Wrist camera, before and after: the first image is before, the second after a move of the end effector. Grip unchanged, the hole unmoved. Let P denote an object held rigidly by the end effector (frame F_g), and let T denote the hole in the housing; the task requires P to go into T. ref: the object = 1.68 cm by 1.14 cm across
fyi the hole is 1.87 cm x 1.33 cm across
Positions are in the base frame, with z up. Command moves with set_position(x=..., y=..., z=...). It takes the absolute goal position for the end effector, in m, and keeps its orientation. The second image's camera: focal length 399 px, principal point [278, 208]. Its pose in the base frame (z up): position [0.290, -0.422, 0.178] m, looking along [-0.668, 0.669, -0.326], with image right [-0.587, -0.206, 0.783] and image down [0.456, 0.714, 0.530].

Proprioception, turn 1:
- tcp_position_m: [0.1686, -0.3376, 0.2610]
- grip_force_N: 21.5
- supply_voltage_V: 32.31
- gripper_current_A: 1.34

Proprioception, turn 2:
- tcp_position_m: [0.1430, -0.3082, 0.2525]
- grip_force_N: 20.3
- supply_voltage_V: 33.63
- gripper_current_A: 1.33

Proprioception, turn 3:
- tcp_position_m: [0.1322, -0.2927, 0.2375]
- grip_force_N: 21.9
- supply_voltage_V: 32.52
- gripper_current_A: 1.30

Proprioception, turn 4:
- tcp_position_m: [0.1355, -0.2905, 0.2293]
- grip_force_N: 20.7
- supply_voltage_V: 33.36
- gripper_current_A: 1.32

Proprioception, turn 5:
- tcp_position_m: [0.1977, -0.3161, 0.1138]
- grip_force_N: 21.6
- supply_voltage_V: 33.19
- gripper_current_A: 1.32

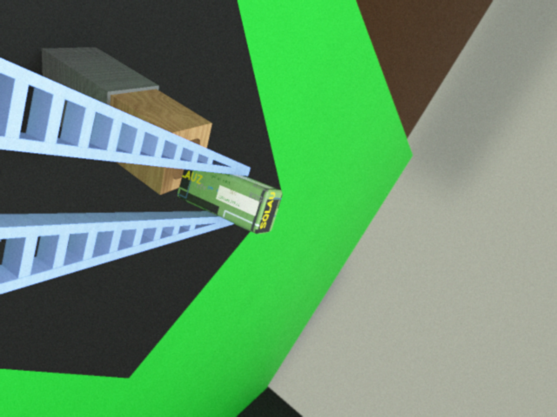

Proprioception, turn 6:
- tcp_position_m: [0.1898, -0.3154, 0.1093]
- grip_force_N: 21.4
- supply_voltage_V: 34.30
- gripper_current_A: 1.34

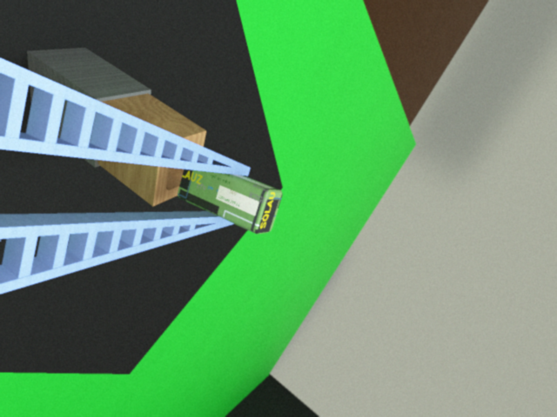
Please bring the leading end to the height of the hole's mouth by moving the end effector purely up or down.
set_position(x=0.1898, y=-0.3154, z=0.1023)
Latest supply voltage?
34.30 V
